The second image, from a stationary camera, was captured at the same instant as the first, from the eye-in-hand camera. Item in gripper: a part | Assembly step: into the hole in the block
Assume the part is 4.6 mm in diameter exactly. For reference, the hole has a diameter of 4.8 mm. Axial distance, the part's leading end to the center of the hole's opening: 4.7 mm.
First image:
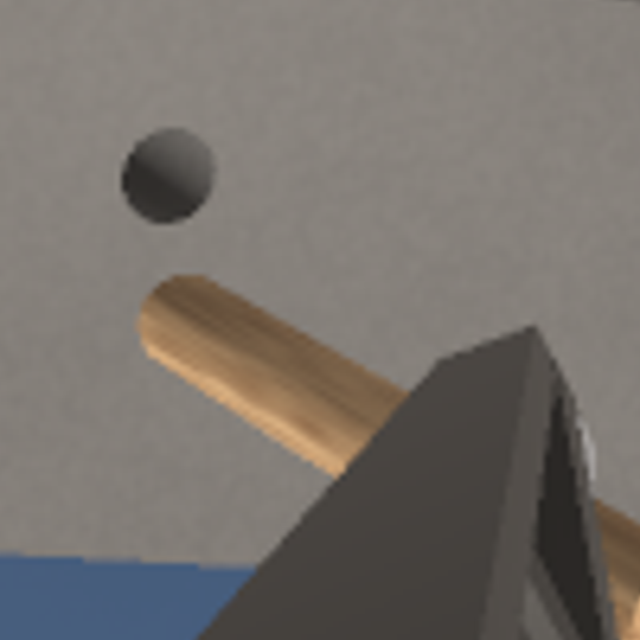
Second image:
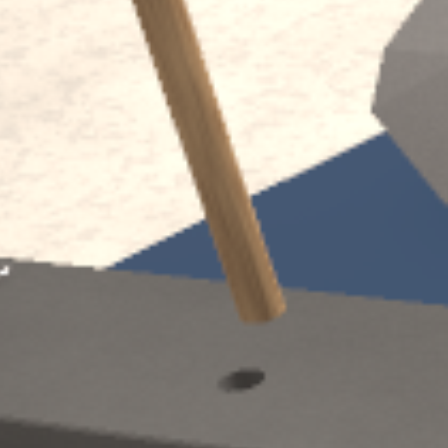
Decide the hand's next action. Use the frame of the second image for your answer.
Tilt the part's tail end 2 degrees right and 3 degrees to the far side, pivoting on its tip. Move the part 3.9 mm left and 4.5 mm to the near side. Then push it straight in.
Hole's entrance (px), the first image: (169, 176)
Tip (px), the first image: (184, 320)
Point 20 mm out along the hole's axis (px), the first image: (325, 285)
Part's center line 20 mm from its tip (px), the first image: (346, 419)
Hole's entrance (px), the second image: (241, 380)
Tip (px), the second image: (262, 312)
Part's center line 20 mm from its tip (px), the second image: (203, 135)
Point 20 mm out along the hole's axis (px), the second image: (186, 198)
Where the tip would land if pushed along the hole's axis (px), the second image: (274, 353)
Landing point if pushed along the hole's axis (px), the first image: (151, 294)
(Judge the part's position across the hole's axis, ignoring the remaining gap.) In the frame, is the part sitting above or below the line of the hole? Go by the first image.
Below
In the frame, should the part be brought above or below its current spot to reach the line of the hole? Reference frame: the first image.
Above
